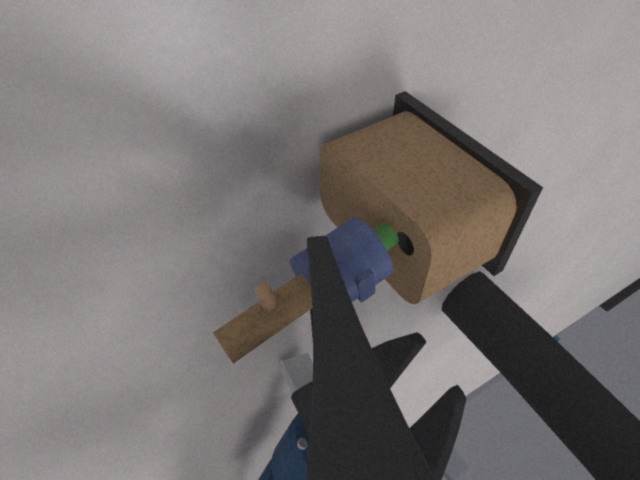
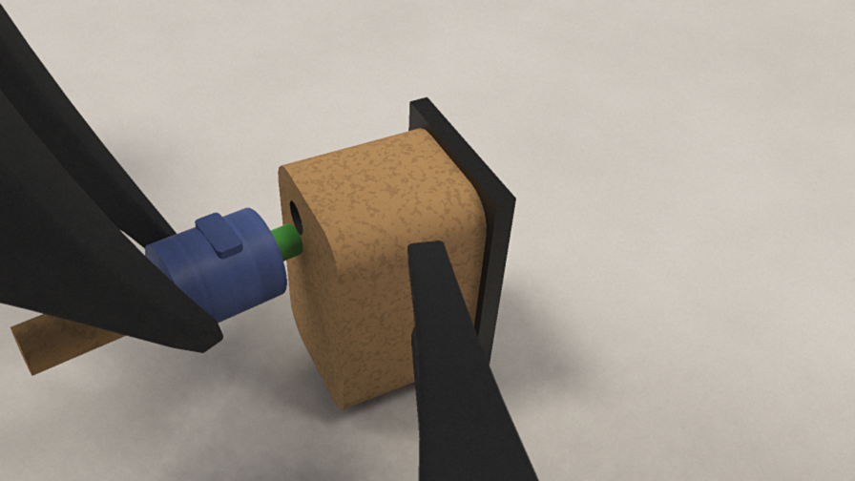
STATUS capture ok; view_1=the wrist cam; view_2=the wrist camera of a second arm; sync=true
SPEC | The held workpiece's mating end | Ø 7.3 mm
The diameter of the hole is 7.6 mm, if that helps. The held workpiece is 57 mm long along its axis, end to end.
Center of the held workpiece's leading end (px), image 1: x=390, y=232
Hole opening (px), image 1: x=405, y=243
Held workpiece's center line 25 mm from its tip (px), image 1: x=322, y=280
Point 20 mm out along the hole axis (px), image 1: x=348, y=274
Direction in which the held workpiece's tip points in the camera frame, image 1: [0.81, -0.53, 0.24]
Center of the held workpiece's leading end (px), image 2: x=294, y=238
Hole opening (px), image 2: x=296, y=217
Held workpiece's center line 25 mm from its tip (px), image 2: x=186, y=283
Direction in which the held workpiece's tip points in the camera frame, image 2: [0.80, -0.36, 0.48]
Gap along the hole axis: 1 mm
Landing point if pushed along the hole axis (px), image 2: x=298, y=237
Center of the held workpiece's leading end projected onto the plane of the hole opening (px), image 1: x=392, y=231
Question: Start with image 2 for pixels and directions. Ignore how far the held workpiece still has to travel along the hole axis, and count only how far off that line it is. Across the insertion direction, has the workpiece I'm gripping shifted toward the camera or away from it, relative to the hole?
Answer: It has shifted away from the camera.
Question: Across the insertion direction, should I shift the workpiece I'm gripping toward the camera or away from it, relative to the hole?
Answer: I should shift it toward the camera.
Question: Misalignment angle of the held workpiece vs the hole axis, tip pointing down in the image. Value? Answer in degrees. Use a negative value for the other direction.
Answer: -5
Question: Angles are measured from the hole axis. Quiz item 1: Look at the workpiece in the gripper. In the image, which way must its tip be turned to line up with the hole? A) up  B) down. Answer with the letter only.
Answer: B
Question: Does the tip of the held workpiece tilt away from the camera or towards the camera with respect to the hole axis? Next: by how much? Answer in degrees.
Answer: 8° away
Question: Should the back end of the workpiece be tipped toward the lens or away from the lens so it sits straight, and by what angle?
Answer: Away from the lens, 8°
